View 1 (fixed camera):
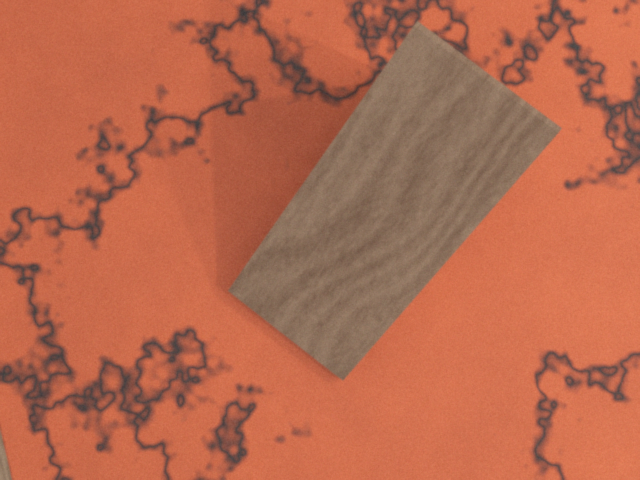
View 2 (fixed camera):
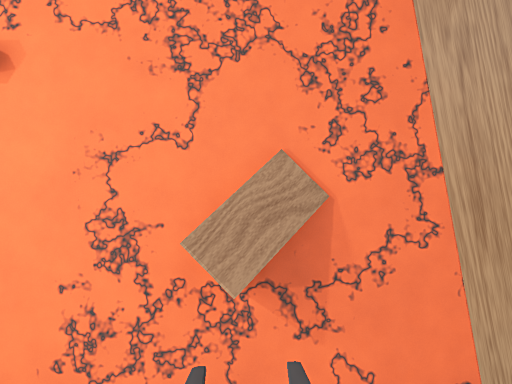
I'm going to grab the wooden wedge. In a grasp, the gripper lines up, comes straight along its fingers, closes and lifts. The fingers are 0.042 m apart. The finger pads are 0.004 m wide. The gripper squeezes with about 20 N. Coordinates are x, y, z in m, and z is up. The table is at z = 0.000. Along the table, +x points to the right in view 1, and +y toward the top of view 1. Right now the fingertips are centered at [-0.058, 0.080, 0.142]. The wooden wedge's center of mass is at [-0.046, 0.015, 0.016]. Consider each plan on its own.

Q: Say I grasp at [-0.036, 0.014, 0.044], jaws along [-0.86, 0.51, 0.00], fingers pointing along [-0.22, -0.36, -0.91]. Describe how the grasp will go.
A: The fingers miss it, and close on air.

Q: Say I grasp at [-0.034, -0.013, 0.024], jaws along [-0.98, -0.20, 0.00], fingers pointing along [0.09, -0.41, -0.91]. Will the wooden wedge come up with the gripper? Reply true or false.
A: false
